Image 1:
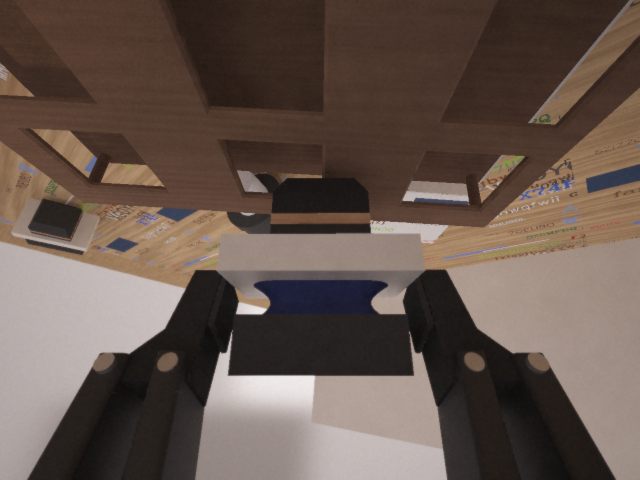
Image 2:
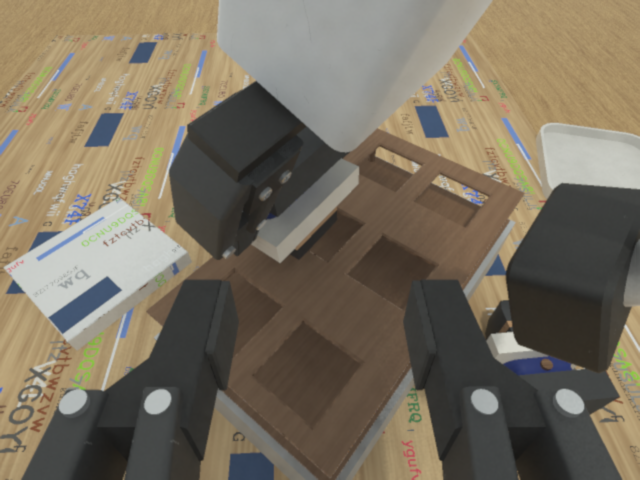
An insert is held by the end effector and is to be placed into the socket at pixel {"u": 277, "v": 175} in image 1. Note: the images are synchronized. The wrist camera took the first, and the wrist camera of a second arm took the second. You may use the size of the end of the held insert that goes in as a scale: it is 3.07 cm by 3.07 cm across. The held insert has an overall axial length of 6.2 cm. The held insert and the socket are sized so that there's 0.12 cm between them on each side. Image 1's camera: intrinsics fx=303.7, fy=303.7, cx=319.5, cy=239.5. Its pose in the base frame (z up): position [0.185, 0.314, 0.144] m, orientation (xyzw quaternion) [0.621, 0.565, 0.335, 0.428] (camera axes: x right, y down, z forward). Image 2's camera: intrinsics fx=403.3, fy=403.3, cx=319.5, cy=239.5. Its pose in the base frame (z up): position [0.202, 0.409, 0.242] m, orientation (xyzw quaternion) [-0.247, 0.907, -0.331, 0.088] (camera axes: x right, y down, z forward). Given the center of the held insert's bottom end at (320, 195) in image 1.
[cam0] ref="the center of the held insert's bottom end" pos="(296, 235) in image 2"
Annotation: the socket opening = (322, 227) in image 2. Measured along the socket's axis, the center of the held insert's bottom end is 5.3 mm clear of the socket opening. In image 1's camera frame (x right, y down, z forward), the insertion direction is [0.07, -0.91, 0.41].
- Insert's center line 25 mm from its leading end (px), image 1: (320, 257)
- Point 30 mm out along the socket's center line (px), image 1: (266, 248)
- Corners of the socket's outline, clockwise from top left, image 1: (221, 141), (322, 147), (321, 200), (244, 196)
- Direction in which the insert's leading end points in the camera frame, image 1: [0.00, -0.92, 0.38]
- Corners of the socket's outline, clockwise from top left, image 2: (279, 230), (317, 197), (363, 223), (327, 260)
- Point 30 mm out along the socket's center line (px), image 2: (322, 186)
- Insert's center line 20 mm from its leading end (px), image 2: (292, 209)
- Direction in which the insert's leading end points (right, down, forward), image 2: [0.06, 0.62, 0.79]
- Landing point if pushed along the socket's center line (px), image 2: (297, 241)
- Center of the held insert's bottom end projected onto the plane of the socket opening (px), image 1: (321, 183)
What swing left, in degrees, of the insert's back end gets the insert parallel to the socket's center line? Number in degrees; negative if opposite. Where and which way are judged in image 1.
4
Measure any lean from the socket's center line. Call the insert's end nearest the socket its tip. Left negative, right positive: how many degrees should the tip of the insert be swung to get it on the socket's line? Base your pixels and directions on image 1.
4°
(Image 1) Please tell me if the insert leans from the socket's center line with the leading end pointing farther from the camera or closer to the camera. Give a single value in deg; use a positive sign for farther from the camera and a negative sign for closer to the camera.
-1
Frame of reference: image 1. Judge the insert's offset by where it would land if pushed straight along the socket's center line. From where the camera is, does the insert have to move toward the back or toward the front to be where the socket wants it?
front
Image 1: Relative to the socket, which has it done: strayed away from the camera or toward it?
away
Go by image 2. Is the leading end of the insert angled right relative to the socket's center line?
Yes
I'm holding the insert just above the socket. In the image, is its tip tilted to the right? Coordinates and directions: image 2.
Yes
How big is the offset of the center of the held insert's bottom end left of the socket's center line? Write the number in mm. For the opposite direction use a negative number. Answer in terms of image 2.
13.7
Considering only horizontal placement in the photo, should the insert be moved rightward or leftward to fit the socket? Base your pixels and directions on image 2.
It should be moved rightward.
